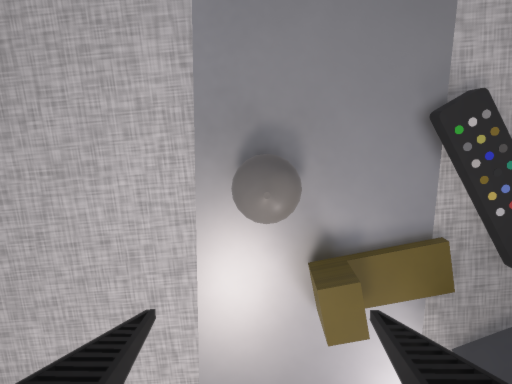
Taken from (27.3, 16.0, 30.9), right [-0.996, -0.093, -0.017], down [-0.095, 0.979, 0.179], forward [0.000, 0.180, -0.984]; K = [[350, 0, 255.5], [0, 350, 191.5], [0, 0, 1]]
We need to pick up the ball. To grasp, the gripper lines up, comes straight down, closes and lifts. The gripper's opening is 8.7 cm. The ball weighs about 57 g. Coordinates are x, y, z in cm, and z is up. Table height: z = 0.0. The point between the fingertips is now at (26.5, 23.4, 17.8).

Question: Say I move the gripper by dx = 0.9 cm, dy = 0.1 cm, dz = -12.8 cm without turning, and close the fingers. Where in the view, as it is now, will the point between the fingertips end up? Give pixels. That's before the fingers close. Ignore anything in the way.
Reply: (250, 227)

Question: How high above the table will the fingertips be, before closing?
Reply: 5.0 cm

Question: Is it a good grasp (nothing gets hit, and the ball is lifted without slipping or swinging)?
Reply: No.

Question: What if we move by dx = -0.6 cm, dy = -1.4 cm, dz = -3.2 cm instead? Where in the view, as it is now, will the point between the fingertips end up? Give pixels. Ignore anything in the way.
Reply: (276, 255)

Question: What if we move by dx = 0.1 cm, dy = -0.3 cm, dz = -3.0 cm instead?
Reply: (260, 276)

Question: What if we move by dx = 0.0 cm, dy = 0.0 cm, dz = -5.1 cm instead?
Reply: (262, 265)

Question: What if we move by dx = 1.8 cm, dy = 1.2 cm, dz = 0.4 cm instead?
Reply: (215, 342)
